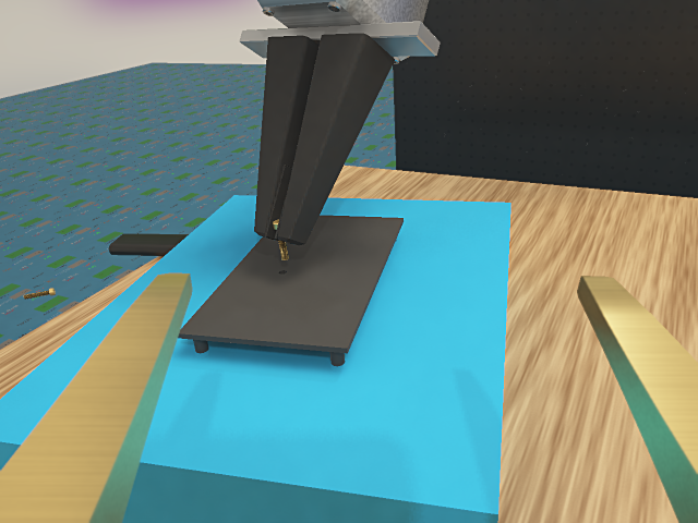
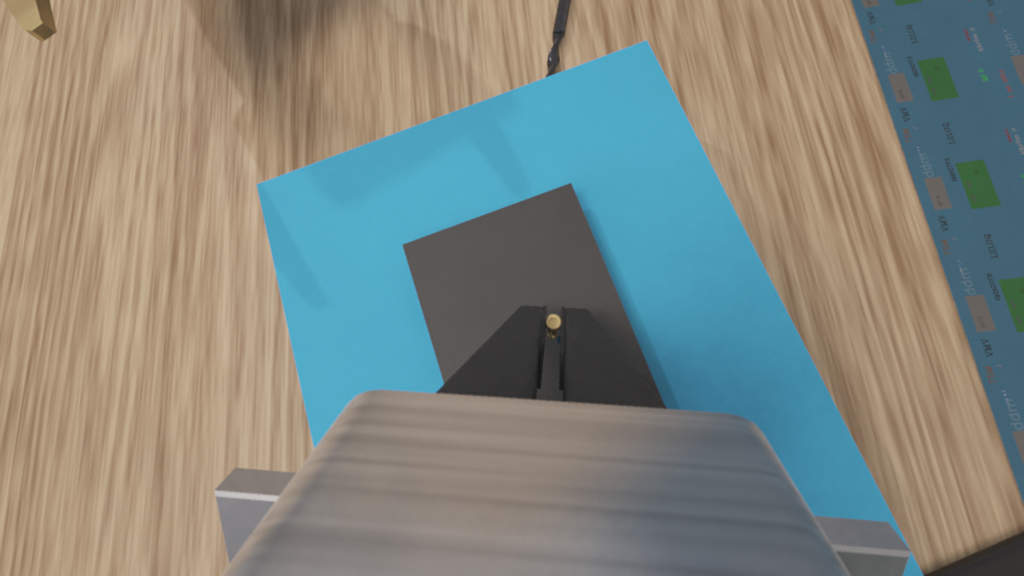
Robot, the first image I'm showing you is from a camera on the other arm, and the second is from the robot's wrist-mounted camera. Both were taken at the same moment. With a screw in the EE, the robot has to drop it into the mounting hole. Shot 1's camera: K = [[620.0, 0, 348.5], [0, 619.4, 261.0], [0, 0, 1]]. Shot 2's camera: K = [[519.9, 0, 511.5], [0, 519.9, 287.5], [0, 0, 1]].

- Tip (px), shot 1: [285, 258]
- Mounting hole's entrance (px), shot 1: [282, 272]
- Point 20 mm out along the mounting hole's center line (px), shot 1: [277, 229]
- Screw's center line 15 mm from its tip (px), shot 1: [279, 226]
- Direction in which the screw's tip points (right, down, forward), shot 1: [0.12, 0.89, 0.44]
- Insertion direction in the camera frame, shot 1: [0.06, 0.90, 0.44]
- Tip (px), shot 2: [552, 334]
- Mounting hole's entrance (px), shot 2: [561, 339]
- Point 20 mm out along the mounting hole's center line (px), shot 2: [560, 328]
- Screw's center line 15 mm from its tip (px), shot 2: [553, 323]
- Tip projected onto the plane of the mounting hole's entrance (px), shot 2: [553, 338]
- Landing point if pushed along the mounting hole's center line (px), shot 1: [287, 273]
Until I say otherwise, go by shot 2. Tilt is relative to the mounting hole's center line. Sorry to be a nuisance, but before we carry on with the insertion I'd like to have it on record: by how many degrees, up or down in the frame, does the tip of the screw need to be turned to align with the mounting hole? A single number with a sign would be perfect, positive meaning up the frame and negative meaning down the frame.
+2°
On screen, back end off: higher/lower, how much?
Higher, 2°
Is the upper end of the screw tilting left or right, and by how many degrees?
Right, 3 degrees
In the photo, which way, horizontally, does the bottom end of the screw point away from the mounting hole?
Left
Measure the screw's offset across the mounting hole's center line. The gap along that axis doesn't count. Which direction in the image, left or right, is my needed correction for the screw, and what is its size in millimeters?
Right, 2.7 mm
